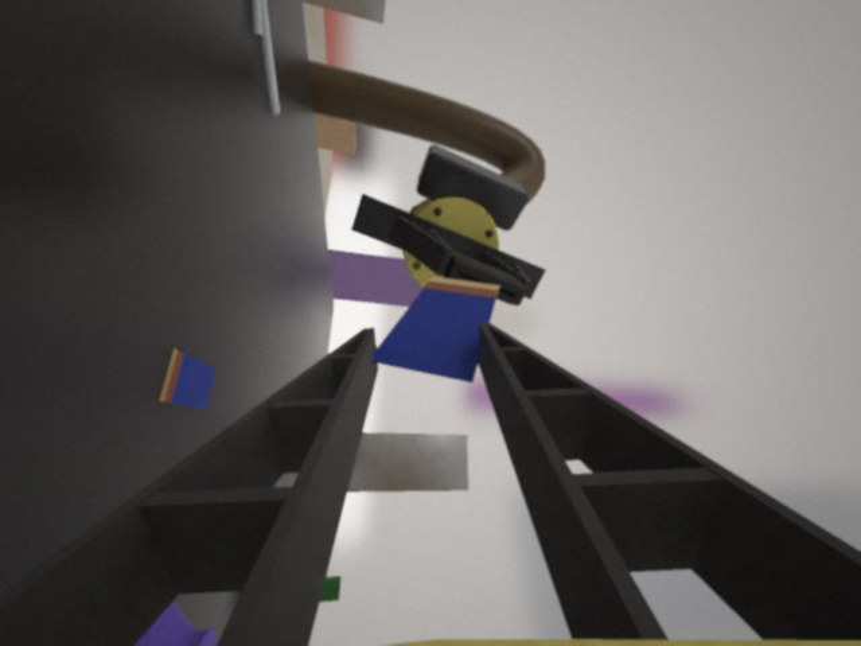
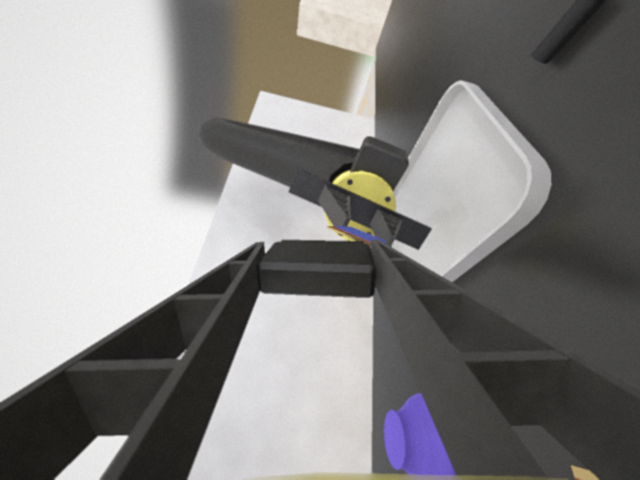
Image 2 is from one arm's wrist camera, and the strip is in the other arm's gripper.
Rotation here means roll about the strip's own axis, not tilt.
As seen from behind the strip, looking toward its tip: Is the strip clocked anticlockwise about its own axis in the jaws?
no
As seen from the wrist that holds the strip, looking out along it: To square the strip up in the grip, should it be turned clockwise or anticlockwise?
anticlockwise
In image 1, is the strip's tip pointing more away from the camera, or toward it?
away
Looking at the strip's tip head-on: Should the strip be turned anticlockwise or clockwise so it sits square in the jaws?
clockwise
